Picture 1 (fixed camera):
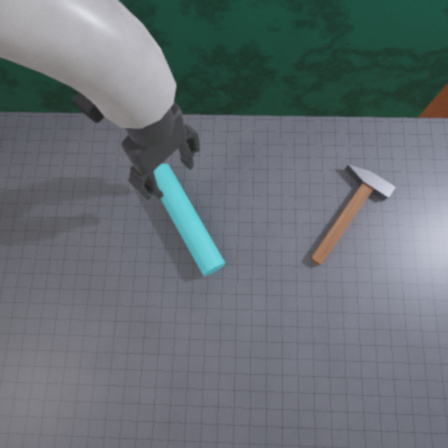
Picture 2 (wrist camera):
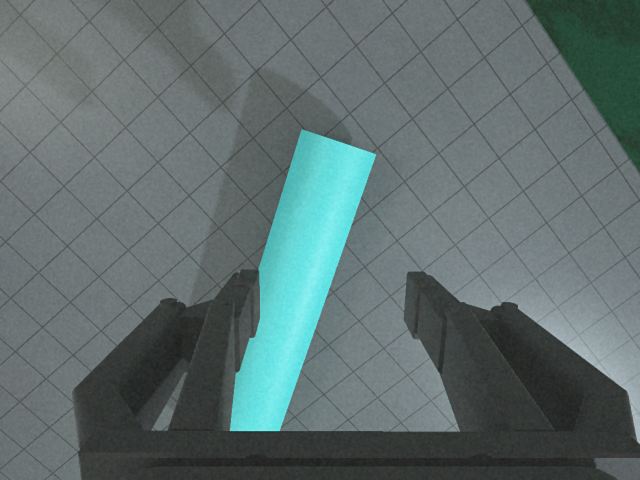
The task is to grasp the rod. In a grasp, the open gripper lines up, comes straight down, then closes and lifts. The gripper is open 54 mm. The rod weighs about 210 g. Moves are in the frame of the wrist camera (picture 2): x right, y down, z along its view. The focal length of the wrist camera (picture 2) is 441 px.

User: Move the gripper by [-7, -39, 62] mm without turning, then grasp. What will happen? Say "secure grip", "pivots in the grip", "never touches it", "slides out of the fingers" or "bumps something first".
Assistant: pivots in the grip

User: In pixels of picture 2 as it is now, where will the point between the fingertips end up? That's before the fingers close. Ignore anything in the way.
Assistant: [314, 205]

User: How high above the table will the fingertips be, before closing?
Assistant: 20 mm
